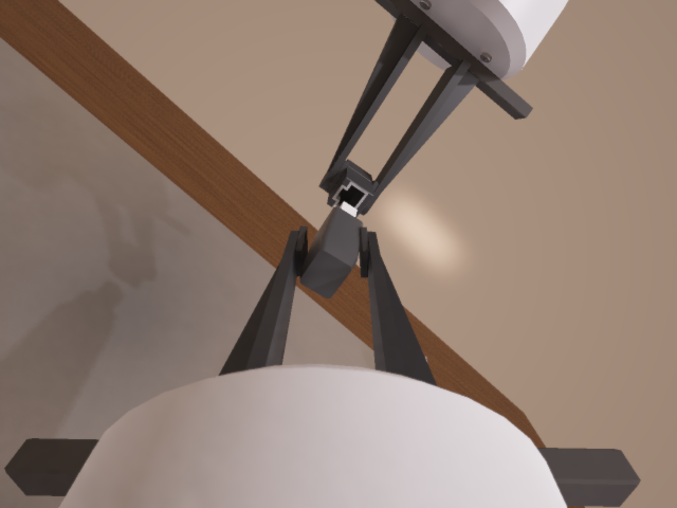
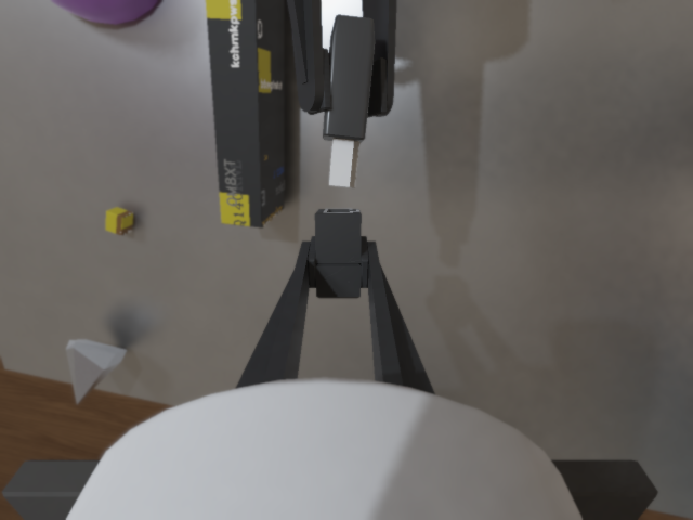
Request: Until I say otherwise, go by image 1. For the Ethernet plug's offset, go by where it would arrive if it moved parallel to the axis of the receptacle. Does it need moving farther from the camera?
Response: No.
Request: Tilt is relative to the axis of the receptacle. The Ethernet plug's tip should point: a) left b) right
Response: a
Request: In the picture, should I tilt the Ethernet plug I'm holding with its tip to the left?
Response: Yes
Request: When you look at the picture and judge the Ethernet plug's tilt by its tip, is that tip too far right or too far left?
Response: The tip is too far right.
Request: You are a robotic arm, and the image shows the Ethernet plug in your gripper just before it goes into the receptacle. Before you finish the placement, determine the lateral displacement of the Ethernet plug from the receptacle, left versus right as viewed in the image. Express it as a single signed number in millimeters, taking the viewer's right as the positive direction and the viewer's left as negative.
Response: -2.6 mm
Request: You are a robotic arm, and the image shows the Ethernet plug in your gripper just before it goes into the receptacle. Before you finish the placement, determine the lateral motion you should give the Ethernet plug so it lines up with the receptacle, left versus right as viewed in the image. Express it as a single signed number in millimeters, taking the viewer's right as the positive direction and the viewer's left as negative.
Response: +2.6 mm
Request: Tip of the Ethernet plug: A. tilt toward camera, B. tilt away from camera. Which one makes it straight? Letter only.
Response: A
